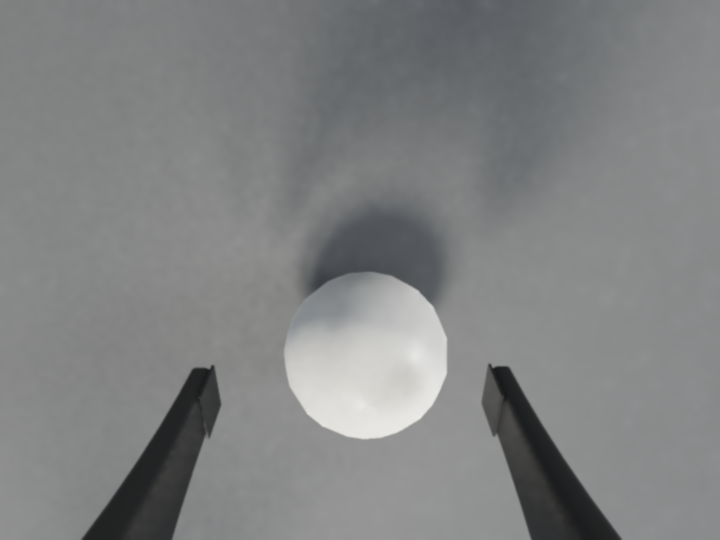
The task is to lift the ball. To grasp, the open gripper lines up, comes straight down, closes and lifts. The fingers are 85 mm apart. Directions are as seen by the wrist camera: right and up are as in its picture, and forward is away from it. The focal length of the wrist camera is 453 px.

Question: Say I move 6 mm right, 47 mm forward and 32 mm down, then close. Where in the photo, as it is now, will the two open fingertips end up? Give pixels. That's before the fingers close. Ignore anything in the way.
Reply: (266, 433) and (467, 431)

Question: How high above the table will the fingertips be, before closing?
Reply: 40 mm

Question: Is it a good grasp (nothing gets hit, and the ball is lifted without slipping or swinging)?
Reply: No.

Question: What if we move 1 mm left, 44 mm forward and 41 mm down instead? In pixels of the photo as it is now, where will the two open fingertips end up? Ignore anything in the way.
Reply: (249, 456) and (452, 455)

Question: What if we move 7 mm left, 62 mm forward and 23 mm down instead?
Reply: (245, 401) and (431, 400)
